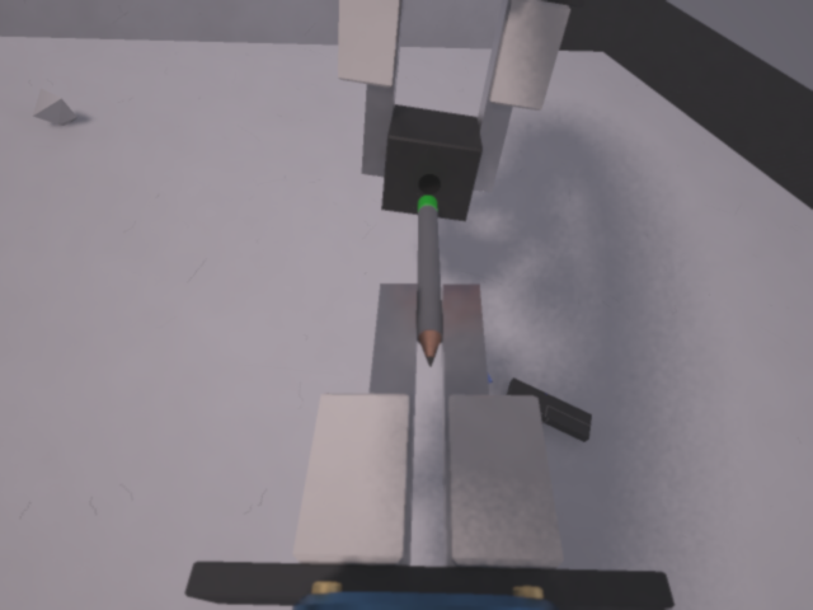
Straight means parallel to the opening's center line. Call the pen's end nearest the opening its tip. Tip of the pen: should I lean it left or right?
Right.
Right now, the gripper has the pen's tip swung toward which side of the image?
Left
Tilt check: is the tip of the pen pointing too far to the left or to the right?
left
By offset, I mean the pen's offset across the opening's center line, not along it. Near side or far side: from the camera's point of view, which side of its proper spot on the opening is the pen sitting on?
Far side
